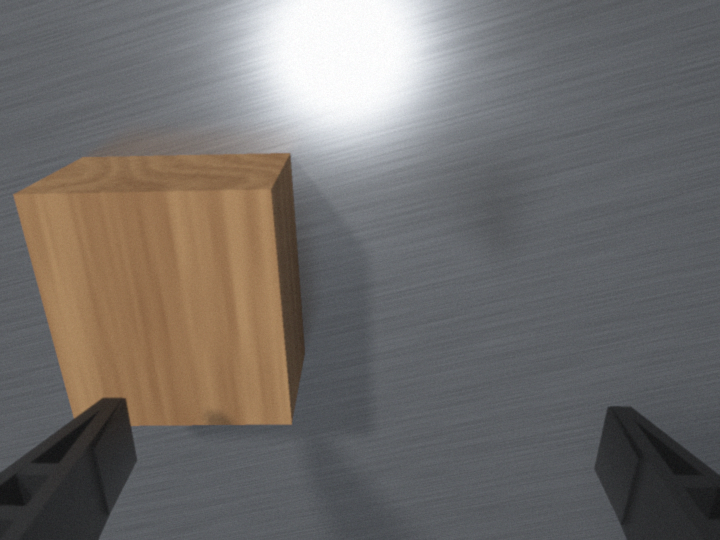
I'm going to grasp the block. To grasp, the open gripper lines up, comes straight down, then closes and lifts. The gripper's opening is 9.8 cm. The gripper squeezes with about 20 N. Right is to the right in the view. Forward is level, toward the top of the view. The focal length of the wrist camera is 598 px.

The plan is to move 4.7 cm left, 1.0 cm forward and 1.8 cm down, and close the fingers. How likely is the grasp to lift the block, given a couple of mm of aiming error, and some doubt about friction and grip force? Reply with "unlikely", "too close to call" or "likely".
unlikely
